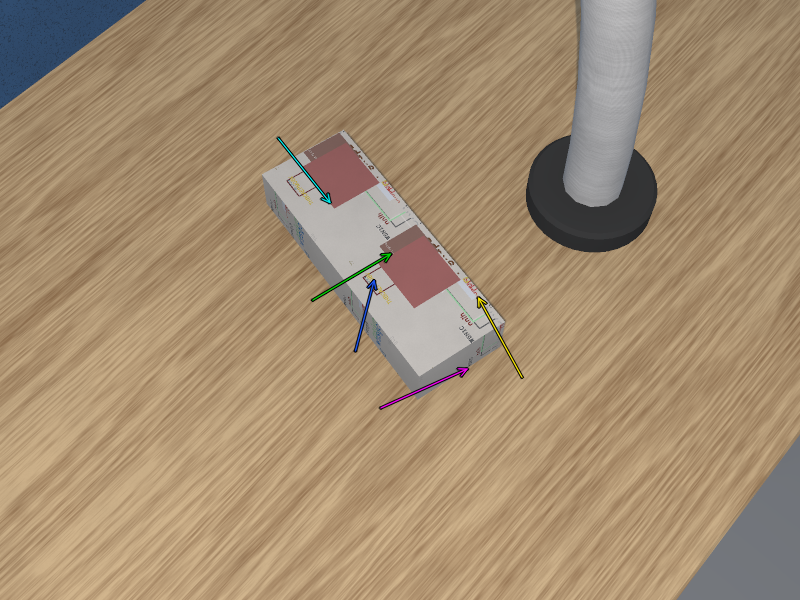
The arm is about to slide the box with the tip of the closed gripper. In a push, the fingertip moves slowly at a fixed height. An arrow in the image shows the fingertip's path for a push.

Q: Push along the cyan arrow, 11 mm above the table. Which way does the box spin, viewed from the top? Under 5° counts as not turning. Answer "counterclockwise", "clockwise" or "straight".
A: straight

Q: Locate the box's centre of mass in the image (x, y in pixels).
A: (379, 259)
